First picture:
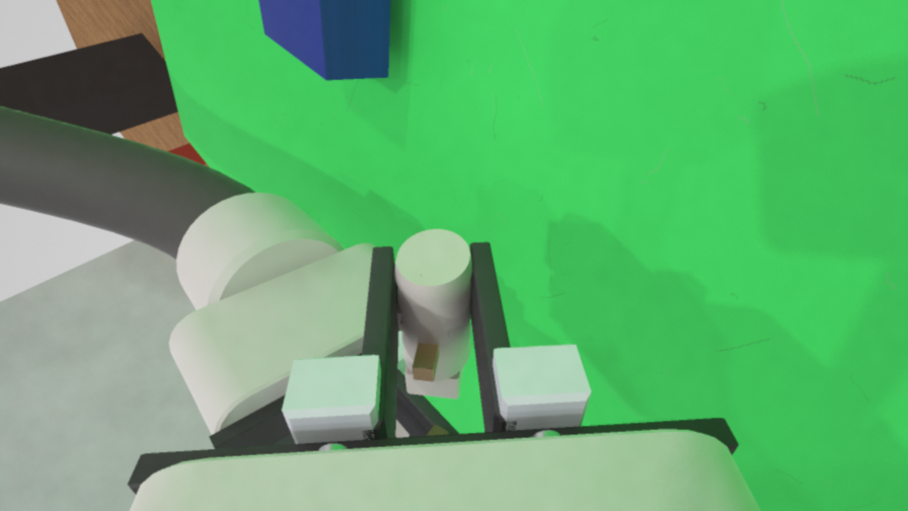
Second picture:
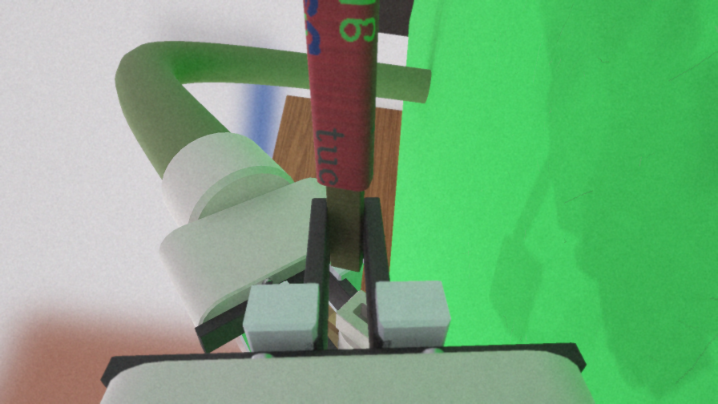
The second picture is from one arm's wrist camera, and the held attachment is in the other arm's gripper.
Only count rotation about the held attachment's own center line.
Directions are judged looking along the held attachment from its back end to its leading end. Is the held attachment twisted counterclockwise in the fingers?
No

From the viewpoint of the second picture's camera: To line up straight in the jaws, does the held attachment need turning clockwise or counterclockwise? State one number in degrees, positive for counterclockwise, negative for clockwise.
-12

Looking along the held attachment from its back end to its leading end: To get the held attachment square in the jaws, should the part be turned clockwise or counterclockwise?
Counterclockwise

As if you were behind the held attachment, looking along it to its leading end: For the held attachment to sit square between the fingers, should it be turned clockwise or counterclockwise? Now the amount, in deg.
Counterclockwise, 12 degrees
